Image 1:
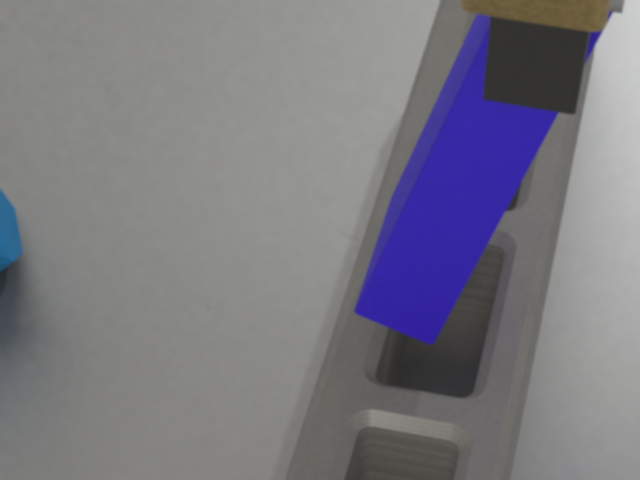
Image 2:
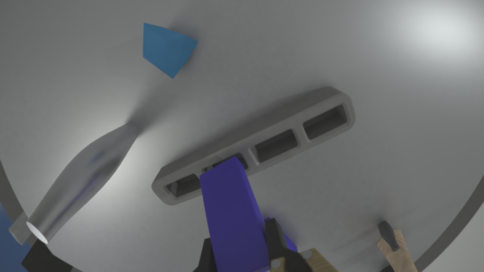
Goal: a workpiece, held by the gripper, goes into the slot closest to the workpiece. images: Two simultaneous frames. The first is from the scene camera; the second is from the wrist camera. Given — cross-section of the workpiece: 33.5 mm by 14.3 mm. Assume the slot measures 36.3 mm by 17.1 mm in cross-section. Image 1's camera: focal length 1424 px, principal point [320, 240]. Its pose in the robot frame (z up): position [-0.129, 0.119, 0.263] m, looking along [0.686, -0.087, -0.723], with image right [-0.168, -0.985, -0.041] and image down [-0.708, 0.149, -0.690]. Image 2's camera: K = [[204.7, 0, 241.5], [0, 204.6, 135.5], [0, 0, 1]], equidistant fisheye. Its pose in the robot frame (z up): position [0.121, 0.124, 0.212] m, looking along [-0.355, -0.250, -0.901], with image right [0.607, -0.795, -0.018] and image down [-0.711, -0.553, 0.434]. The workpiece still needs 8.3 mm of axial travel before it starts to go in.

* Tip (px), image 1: [411, 267]
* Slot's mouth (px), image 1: [442, 304]
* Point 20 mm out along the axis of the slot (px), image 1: [445, 225]
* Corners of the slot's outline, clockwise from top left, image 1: [416, 225], [507, 239], [472, 392], [372, 375]
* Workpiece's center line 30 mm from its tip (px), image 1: [475, 138]
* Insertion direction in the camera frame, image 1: [0.04, 0.69, 0.72]
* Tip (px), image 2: [221, 170]
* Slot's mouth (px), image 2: [225, 170]
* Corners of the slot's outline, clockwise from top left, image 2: [202, 170], [239, 153], [249, 169], [213, 184]
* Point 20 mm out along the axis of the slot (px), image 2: [223, 185]
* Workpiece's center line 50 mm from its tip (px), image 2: [236, 225]
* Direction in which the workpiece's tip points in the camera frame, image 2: [-0.26, -0.60, 0.76]
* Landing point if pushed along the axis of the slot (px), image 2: [222, 164]
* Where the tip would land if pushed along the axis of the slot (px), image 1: [411, 298]

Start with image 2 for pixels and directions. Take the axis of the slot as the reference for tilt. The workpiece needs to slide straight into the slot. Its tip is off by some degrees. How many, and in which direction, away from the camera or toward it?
9.5 degrees, toward the camera.

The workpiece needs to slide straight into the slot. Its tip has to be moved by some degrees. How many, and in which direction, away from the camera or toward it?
9.5 degrees, away from the camera.

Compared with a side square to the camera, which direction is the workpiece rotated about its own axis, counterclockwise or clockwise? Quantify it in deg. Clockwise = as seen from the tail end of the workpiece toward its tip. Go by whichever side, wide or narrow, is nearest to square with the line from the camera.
Counterclockwise, 21.3°

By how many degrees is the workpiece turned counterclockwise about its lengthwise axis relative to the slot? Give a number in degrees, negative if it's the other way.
0.0

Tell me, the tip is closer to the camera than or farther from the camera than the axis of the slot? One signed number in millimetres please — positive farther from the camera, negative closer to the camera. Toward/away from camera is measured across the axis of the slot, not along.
-4.6

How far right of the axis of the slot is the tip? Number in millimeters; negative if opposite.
-3.5

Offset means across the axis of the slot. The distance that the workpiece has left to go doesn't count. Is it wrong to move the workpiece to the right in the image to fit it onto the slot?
No

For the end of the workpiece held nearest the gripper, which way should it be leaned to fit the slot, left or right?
left
